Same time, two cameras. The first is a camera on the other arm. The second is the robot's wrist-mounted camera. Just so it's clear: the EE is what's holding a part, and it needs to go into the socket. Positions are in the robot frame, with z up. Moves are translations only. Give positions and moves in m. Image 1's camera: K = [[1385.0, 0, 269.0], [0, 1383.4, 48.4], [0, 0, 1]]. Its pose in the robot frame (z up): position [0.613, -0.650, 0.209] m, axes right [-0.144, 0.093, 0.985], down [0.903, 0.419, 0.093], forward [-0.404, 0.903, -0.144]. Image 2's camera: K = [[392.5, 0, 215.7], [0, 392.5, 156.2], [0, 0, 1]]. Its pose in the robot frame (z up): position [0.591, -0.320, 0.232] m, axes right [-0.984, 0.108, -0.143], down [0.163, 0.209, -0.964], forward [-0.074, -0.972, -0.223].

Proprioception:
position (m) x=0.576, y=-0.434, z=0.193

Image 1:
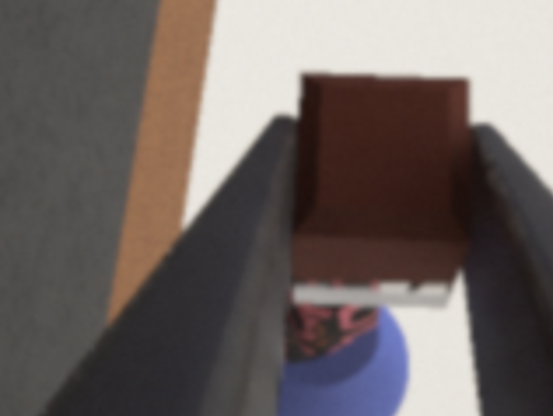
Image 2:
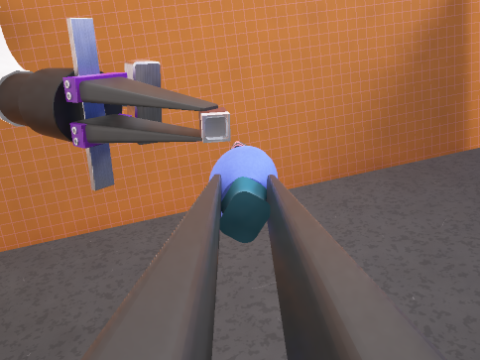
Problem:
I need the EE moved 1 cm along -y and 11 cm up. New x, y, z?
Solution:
x=0.576, y=-0.444, z=0.303
